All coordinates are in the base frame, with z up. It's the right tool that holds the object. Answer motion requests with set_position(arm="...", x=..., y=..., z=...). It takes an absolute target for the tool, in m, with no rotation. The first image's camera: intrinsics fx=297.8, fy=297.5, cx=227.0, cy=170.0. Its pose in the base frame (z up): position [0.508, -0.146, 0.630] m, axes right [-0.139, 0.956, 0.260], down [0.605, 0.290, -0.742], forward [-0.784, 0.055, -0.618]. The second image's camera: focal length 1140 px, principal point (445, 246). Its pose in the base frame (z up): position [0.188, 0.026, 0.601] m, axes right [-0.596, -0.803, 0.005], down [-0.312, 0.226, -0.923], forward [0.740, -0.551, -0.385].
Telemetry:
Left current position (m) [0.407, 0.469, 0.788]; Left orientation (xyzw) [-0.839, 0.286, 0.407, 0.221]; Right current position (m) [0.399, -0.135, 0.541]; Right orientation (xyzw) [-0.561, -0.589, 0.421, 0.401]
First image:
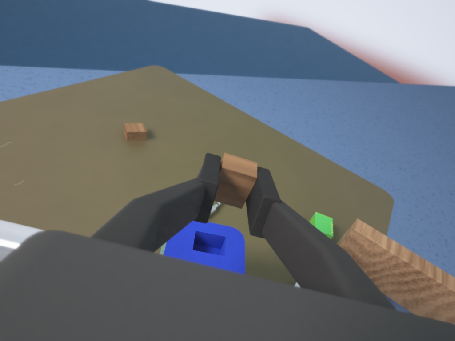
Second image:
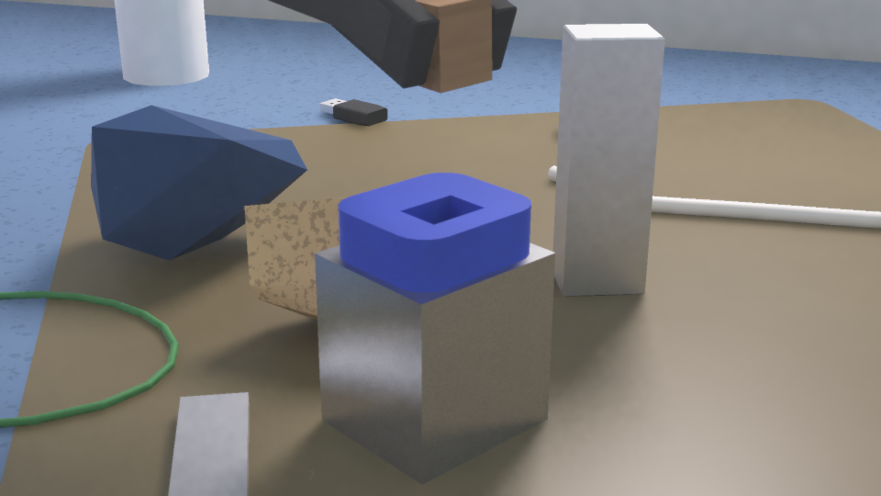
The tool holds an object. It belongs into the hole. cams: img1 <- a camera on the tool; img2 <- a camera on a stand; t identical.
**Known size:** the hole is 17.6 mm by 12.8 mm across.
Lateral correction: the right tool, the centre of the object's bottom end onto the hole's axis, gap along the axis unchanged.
set_position(arm="right", x=0.402, y=-0.135, z=0.541)
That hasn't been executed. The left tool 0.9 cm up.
set_position(arm="left", x=0.407, y=0.469, z=0.797)
